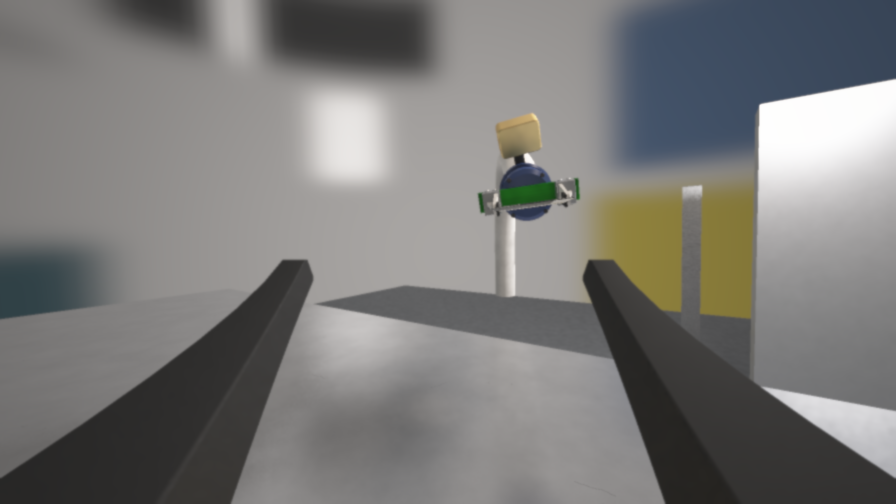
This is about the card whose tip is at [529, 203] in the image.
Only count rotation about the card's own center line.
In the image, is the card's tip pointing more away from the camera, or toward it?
toward
